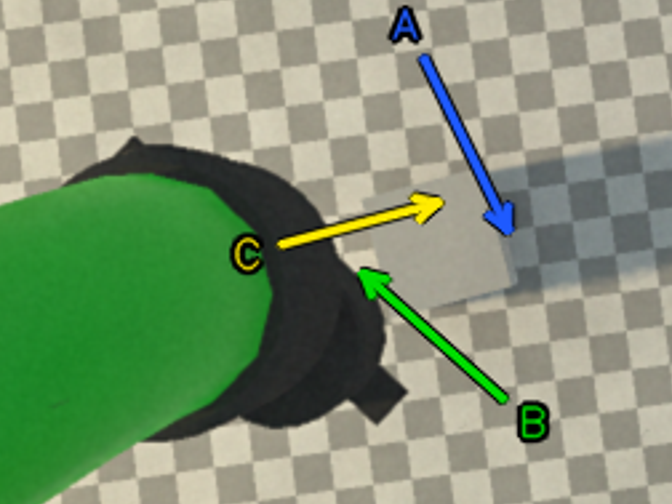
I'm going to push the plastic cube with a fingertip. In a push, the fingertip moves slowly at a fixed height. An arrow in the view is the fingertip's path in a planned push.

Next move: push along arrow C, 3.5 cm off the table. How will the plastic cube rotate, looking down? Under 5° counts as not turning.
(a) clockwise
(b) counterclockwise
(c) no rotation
a
